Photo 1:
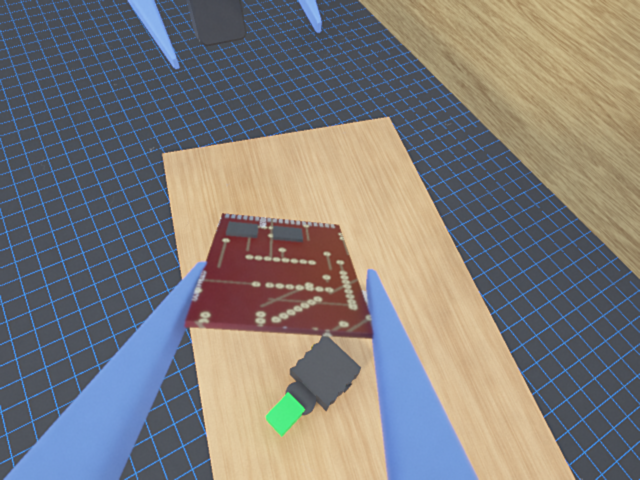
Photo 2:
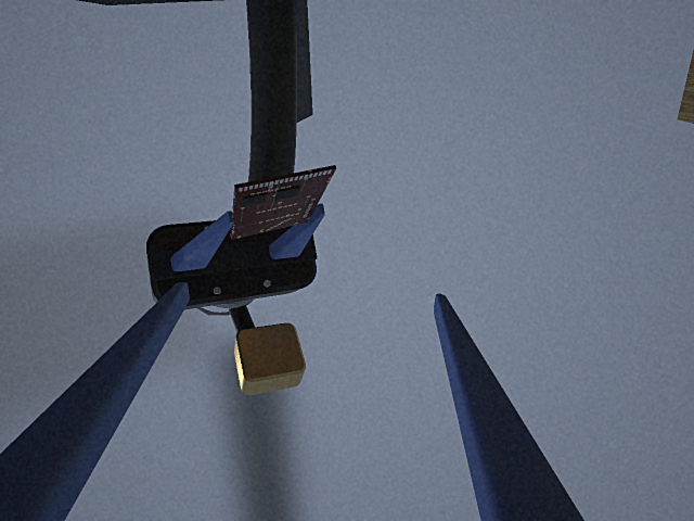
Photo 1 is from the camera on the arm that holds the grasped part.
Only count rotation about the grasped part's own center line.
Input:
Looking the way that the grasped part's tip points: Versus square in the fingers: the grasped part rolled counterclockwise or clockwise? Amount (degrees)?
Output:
6° clockwise

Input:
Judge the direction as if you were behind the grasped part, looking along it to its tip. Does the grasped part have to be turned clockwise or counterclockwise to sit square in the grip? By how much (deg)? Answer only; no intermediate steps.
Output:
6° counterclockwise

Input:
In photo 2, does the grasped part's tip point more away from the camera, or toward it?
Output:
toward
